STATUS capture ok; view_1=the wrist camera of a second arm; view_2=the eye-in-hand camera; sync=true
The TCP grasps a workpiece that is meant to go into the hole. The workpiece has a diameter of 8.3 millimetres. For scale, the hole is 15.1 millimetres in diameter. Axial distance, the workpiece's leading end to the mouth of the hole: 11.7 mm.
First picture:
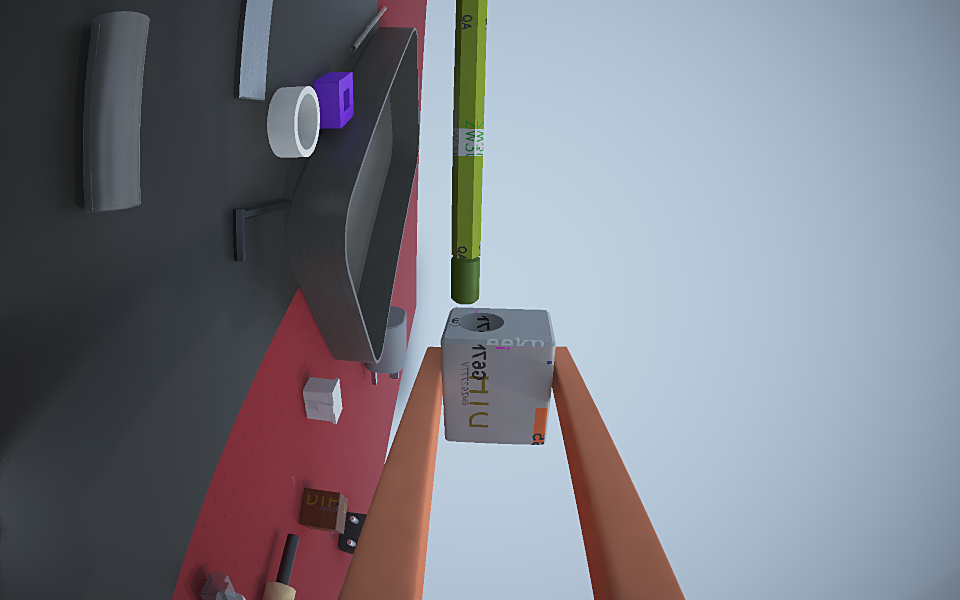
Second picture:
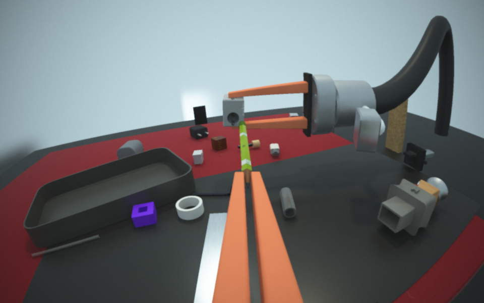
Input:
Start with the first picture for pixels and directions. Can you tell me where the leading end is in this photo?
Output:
[465, 300]
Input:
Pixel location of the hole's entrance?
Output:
[481, 321]
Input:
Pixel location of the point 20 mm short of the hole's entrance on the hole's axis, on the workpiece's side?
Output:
[481, 263]
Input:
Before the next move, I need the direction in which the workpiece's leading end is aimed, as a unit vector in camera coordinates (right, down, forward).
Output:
[-0.03, 0.93, 0.38]
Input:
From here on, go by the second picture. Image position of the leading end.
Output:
[242, 124]
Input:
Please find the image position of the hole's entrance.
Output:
[233, 118]
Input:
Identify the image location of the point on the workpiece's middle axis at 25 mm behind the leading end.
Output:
[242, 130]
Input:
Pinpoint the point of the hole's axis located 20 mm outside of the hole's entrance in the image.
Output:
[232, 123]
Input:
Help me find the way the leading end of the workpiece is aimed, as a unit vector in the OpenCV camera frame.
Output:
[-0.03, -0.41, 0.91]
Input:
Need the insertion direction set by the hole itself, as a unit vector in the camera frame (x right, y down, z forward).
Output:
[-0.02, -0.43, 0.90]
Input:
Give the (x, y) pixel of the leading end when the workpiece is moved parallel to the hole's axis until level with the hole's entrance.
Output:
[241, 121]
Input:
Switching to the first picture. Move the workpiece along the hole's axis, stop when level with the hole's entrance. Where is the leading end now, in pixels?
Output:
[465, 336]
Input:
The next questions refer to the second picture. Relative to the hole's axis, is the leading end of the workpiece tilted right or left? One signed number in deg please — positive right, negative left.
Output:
0
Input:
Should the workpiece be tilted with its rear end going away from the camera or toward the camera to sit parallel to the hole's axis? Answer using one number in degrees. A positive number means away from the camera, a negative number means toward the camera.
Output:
1
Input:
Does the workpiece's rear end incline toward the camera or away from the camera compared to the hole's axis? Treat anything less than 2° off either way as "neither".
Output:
neither
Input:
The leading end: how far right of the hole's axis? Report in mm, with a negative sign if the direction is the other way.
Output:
11.0
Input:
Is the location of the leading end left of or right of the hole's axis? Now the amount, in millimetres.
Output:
right, 11.0 mm
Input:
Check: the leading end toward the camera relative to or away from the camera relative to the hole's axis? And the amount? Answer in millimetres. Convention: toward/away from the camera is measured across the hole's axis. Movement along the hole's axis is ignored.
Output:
away, 4.1 mm
